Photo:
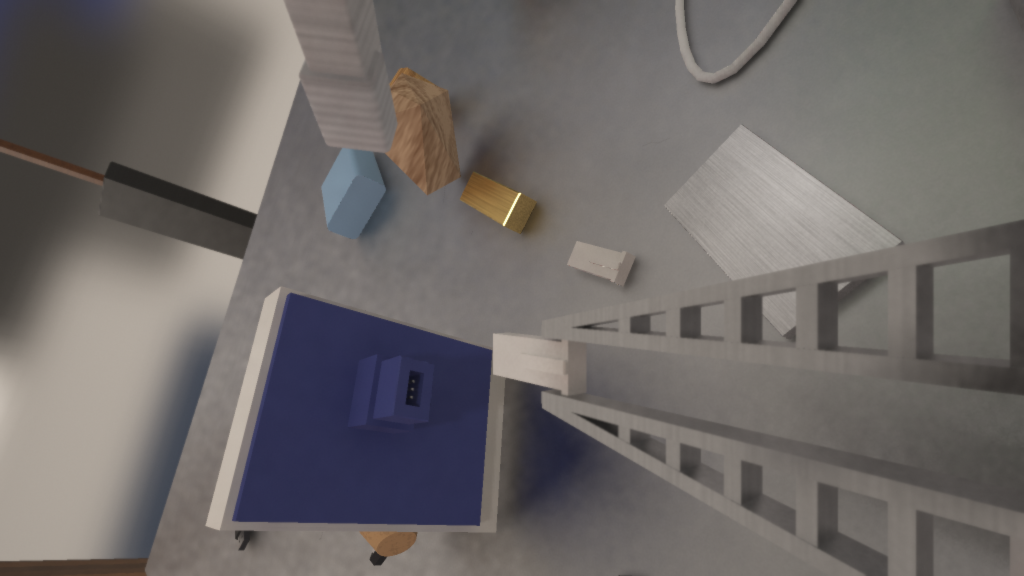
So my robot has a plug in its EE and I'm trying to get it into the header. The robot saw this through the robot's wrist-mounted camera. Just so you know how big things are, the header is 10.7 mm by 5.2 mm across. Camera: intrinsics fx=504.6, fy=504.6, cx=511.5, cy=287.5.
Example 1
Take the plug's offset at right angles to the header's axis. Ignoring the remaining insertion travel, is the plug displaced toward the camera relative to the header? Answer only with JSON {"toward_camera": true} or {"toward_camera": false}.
{"toward_camera": false}
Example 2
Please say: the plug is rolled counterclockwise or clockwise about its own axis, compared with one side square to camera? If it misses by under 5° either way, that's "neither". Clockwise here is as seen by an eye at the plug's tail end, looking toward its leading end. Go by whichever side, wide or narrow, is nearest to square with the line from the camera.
Counterclockwise
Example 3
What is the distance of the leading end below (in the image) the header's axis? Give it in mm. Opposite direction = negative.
-4.1
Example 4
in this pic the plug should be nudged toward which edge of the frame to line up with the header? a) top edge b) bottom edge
b
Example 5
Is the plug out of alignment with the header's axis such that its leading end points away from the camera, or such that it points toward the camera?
Away
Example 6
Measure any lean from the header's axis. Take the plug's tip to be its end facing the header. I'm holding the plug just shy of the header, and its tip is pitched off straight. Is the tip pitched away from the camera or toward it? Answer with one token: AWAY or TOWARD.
AWAY
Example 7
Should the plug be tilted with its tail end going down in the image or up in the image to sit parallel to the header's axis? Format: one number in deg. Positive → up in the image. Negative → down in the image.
14
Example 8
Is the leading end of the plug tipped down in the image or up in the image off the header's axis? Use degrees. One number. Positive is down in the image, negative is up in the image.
-14
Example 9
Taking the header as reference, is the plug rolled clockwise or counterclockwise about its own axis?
Counterclockwise
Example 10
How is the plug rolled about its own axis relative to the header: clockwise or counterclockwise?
Counterclockwise
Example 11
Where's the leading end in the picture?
(500, 353)
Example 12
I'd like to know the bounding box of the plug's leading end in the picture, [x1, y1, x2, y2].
[492, 332, 507, 374]
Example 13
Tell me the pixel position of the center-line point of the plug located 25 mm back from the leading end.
(567, 364)
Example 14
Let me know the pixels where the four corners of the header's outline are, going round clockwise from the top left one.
(409, 370), (424, 373), (419, 407), (405, 404)
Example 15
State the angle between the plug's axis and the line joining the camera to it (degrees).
37°
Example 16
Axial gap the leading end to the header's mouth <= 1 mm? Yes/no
No
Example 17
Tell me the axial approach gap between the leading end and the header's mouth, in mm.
40.8 mm
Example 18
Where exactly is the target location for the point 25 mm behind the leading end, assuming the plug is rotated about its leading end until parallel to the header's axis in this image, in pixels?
(571, 334)
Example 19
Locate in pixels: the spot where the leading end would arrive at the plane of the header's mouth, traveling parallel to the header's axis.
(417, 374)
